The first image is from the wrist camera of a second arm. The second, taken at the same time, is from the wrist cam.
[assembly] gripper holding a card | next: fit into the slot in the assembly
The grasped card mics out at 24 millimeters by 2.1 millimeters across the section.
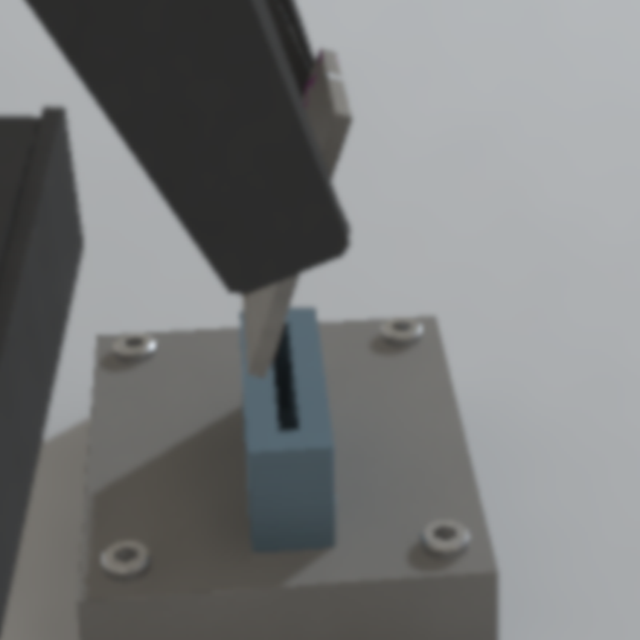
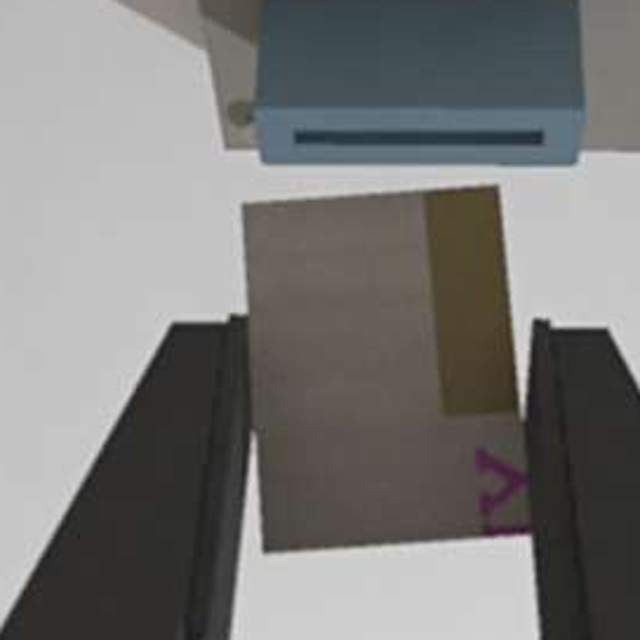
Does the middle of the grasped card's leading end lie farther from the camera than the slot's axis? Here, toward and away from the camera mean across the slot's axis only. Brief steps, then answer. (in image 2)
Image 2: leading end at (369, 195), slot at (418, 138)
Image 1: leading end at (252, 330), slot at (283, 374)
Let g be the gap along the axis, d the offset away from image 2's camera, and s the offset to the right in image 2
s ≈ -4.6 mm
In image 2 it looks 5.3 mm out along the axis: 0.82 g + 0.57 d + 0.01 s = 5.3
In image 1 it looks -3.5 mm across the axis (right is positive): 1.0 d - 0.02 s = -3.5
Solving: g = 9.0 mm, d = -3.6 mm
So: no
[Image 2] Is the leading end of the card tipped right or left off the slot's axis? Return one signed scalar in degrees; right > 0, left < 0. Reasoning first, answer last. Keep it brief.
Leading end at (369, 195)
30 mm back along its center line: (395, 522)
If it were straight, that would be at (362, 500)
The difference has a component of 32.1 px right
At about 11.62 px/mm, that's 32.1 / 11.62 = 2.8 mm
Its back end leans asin(2.8 / 30) = 5° that way, so its leading end points left
So: -5
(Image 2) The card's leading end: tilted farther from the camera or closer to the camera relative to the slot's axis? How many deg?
19° closer
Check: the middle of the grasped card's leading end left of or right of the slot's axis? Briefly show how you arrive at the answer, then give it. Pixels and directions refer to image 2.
Leading end at (369, 195), slot at (418, 138)
Gap along the axis ≈ 8.9 mm
Pushed straight in, it lands at (371, 116)
Its miss has a component of 47.1 px left
Scale that way ≈ 10.34 px/mm
Offset = 47.1 / 10.34 = 4.6 mm
So: left
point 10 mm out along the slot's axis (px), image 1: (281, 301)
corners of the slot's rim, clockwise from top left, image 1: (268, 323), (288, 322), (300, 430), (278, 432)
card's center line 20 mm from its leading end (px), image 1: (304, 176)
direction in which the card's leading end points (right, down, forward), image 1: [-0.31, 0.92, 0.24]
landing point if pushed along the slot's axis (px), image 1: (255, 396)
